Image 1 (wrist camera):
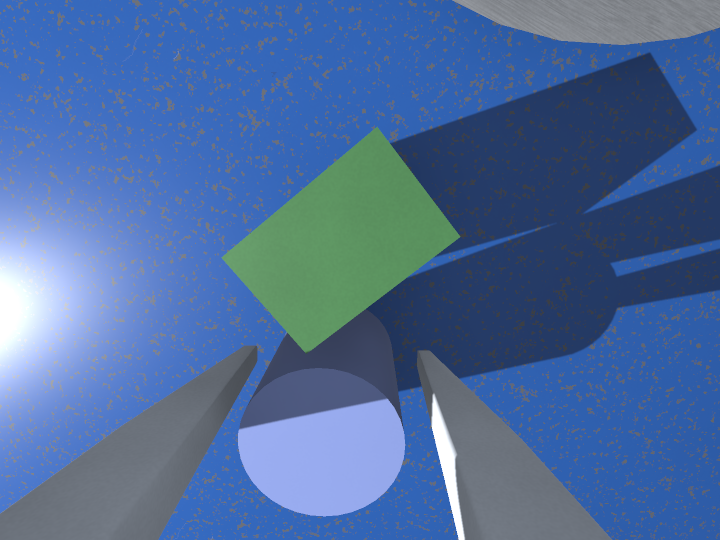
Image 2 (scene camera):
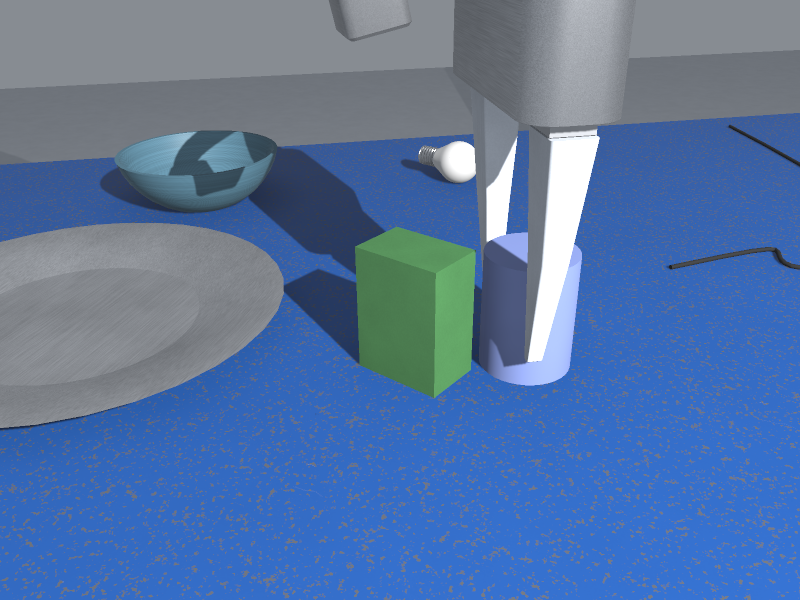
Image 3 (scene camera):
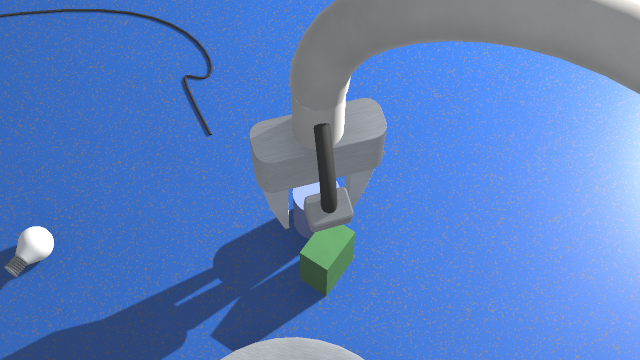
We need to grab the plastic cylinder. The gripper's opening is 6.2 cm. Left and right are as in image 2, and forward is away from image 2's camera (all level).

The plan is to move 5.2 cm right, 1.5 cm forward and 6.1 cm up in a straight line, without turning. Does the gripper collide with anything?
No.
